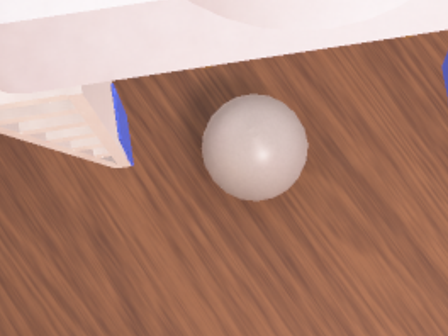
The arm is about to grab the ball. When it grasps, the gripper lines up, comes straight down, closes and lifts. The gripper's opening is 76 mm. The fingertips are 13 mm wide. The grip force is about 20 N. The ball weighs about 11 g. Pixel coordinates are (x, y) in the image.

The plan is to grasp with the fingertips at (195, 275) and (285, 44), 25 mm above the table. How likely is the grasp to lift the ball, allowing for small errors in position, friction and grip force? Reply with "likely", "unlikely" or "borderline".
borderline
